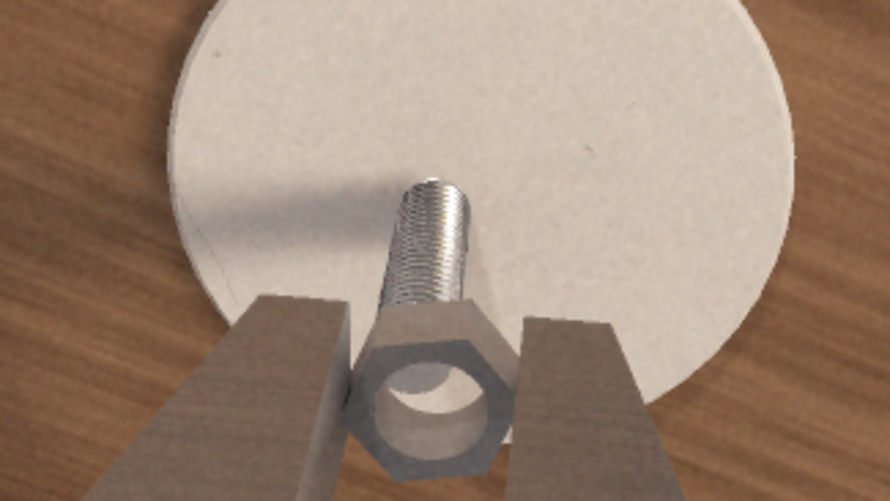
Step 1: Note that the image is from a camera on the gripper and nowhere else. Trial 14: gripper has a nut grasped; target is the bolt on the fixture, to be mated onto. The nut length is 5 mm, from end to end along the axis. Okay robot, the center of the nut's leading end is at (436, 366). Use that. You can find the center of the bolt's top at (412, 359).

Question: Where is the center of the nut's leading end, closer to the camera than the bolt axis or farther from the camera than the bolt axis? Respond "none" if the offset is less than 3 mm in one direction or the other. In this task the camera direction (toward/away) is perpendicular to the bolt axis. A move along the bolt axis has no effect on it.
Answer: Closer
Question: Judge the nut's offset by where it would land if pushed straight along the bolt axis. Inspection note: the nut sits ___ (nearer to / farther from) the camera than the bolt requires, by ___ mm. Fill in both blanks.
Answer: Nearer to, 3.9 mm
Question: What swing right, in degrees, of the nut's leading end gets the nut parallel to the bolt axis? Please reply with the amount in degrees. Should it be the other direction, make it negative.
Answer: 0
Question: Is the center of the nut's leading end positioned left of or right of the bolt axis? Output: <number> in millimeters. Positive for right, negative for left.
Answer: 1.6
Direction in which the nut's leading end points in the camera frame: [-0.03, -0.40, 0.92]
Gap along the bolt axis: 6.9 mm
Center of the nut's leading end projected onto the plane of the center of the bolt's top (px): (443, 312)
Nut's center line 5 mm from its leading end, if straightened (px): (430, 410)
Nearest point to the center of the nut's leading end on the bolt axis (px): (403, 416)
